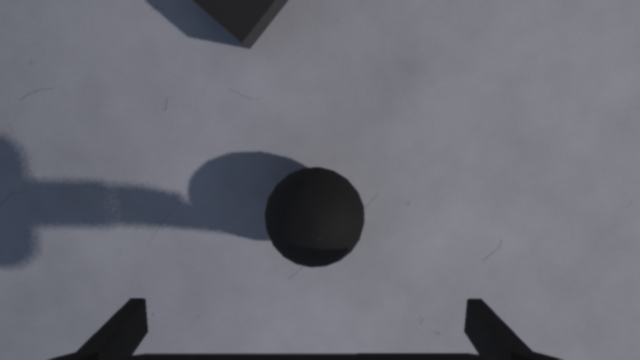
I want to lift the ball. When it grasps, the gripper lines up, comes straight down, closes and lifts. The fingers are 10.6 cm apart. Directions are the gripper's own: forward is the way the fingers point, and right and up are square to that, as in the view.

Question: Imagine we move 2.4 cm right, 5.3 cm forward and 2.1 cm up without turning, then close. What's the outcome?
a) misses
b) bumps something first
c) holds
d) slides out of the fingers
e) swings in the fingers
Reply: c

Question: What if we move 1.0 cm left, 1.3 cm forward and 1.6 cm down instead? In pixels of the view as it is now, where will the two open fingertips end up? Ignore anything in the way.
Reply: (135, 336) and (422, 336)

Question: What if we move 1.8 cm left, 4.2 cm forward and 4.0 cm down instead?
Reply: (149, 347) and (384, 346)

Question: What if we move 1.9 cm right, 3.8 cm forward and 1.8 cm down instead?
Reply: (228, 306) and (471, 306)

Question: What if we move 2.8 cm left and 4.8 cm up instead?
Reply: (41, 171) and (389, 174)

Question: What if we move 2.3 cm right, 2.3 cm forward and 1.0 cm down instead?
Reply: (230, 306) and (497, 306)

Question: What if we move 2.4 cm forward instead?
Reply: (170, 282) and (443, 283)

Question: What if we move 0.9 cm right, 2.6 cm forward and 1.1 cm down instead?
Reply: (198, 305) and (461, 305)
